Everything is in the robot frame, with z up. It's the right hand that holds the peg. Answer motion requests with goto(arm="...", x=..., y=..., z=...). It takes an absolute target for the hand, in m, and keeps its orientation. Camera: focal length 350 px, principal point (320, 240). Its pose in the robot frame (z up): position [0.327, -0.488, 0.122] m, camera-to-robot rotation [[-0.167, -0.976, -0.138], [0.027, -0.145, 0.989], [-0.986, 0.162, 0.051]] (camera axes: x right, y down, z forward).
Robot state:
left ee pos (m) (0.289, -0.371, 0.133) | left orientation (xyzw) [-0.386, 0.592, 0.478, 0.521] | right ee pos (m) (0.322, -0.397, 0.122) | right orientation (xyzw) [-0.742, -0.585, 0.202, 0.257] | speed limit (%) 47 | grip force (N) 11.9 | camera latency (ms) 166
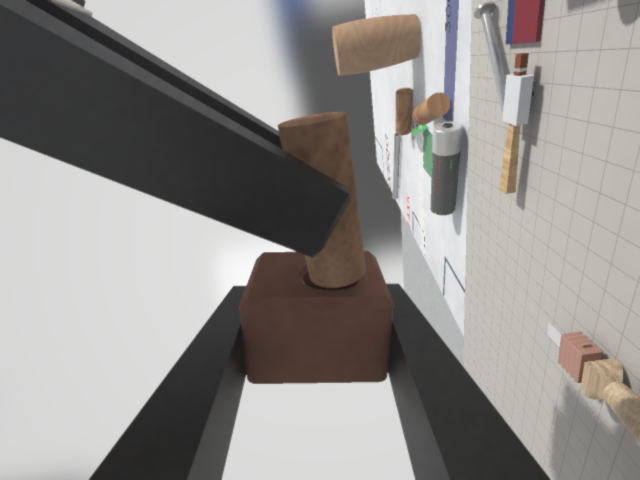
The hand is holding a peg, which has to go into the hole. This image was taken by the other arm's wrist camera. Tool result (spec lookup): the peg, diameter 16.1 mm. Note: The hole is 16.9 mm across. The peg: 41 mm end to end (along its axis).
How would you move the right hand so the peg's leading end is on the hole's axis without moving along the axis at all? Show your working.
Now at (0.322, -0.397, 0.122)
Move by (0.002, 0.005, 0.001)
x: 0.322 + 0.002 = 0.324
y: -0.397 + 0.005 = -0.392
z: 0.122 + 0.001 = 0.123
So: goto(arm="right", x=0.324, y=-0.392, z=0.123)
